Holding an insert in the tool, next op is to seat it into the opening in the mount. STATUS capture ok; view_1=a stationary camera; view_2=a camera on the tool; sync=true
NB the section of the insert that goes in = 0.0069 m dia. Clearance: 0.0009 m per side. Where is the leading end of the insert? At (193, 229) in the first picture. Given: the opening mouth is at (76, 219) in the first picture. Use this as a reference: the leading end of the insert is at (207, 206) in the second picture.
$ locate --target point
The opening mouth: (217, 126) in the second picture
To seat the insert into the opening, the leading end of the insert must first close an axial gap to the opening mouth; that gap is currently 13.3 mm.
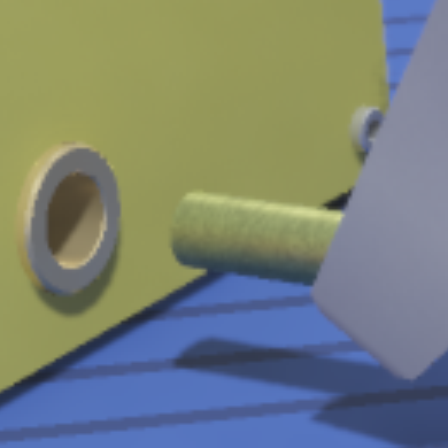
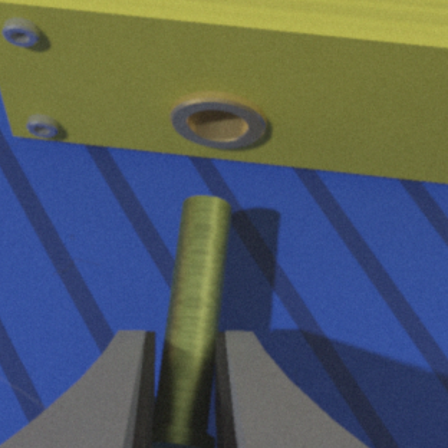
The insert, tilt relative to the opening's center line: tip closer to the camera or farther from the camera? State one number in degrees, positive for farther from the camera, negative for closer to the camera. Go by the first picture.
0
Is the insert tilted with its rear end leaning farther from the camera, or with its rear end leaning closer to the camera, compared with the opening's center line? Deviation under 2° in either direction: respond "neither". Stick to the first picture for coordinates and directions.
neither
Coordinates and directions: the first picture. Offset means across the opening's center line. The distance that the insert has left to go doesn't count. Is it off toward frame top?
Yes
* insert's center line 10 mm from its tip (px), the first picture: (284, 242)
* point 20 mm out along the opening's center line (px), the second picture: (201, 253)
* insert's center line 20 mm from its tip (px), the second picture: (189, 346)
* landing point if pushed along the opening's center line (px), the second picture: (217, 123)
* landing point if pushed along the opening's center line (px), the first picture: (75, 212)
